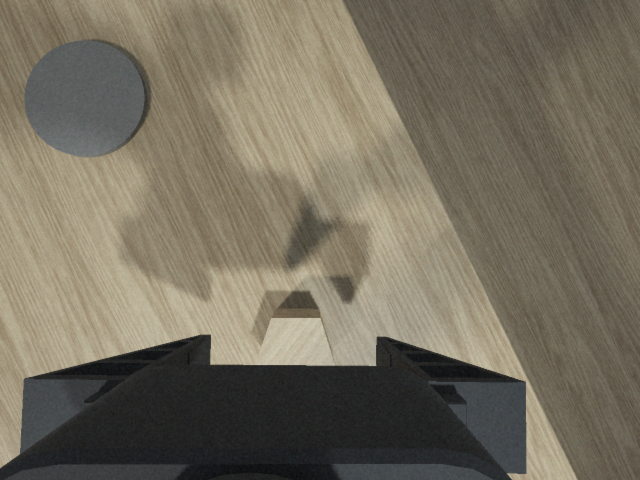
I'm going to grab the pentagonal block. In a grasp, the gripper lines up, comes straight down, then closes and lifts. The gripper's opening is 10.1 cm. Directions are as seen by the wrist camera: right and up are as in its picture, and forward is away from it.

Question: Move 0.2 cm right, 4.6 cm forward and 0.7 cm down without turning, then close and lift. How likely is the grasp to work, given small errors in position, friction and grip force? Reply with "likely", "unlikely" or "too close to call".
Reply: likely

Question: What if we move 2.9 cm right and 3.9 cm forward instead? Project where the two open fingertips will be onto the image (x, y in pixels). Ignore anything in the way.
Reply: (270, 328) and (403, 329)

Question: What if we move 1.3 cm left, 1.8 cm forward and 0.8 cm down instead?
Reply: (203, 350) and (352, 351)

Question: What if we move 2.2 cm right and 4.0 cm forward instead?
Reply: (261, 327) and (393, 328)
